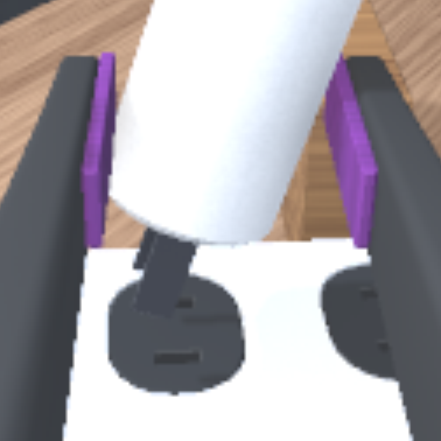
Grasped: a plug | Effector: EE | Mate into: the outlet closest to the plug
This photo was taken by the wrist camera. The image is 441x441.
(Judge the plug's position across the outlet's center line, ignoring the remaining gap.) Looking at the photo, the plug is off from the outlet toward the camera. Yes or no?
Yes
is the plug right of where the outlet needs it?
no
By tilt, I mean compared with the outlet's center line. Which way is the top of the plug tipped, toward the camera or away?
away
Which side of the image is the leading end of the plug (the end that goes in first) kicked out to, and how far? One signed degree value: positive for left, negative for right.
19°
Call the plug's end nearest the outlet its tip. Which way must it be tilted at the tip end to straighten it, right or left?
right
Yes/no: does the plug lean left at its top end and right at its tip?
no
